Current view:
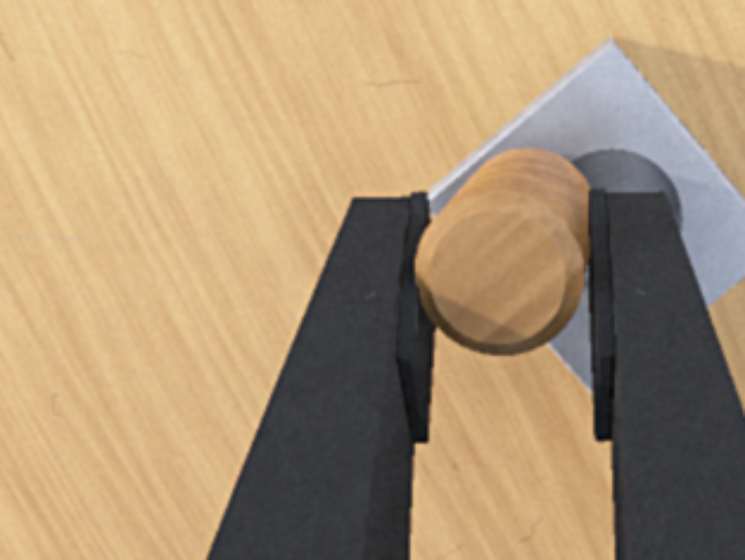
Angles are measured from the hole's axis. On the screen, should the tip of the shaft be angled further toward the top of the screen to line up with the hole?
Yes
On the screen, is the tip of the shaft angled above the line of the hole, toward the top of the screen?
No
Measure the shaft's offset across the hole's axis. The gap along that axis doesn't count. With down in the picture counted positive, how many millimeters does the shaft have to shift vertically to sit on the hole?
1 mm
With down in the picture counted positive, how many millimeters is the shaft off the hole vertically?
-1 mm
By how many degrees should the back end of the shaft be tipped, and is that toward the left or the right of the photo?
2°, toward the right.
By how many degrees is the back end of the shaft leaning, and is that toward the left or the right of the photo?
2°, toward the left.
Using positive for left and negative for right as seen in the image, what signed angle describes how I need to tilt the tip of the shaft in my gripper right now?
2°
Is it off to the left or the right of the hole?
left
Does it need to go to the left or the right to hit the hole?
right
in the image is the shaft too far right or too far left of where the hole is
too far left
